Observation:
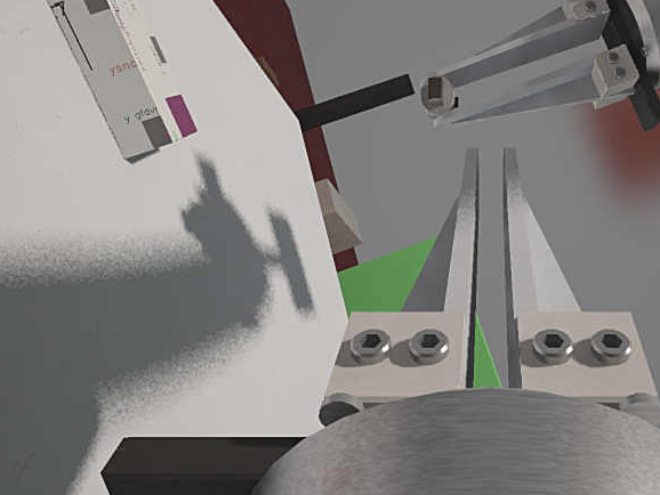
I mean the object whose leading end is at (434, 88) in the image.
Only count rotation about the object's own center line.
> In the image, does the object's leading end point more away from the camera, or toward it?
toward
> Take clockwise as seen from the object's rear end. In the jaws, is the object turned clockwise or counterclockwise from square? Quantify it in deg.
19.3° counterclockwise
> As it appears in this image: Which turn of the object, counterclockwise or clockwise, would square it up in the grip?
counterclockwise
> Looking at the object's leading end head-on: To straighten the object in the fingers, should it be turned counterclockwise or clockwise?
counterclockwise
